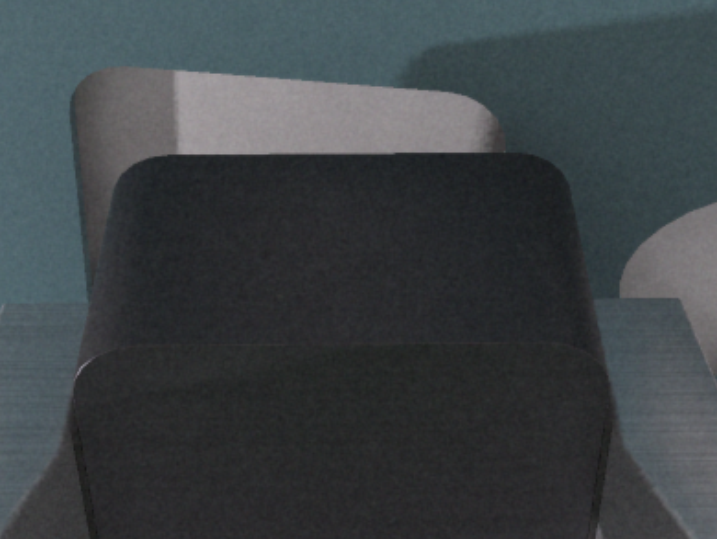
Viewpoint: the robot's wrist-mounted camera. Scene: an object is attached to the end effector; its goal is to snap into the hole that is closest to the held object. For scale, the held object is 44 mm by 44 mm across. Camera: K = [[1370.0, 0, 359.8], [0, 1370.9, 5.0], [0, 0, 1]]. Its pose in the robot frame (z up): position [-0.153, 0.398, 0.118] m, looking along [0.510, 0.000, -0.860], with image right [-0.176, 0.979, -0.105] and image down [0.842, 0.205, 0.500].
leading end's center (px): [343, 318]
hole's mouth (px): [285, 253]
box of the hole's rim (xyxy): [64, 61, 511, 422]
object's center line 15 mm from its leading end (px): [343, 437]
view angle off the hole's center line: 41°
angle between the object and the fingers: 0°
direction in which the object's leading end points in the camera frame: [-0.01, -0.56, 0.83]
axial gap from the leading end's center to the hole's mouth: 8.2 mm
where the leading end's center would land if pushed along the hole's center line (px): [352, 265]

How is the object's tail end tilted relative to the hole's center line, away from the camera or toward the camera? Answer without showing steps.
away

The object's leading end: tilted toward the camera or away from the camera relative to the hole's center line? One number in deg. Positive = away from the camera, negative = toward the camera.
-3

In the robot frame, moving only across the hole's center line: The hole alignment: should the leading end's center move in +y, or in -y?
-y

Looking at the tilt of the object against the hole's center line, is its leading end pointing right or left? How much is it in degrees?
left, 7°

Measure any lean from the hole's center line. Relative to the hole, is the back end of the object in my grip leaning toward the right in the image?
Yes

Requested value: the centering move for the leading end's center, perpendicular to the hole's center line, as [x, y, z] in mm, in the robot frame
[0.3, -7.3, 0.0]

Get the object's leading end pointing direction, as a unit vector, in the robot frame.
[-0.04, -0.12, -0.99]

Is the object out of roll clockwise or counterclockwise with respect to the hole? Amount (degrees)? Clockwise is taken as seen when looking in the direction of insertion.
counterclockwise, 1°

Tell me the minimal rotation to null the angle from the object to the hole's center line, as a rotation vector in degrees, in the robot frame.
[7, -3, 0]
